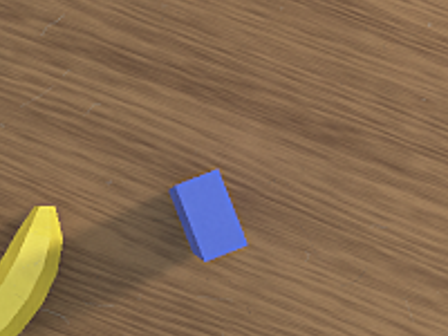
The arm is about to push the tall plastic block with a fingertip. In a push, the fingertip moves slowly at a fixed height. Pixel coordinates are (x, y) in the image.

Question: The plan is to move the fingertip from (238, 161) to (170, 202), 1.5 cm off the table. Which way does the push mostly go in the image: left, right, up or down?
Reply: left

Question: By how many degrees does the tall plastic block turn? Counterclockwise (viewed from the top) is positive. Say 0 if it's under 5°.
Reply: 71
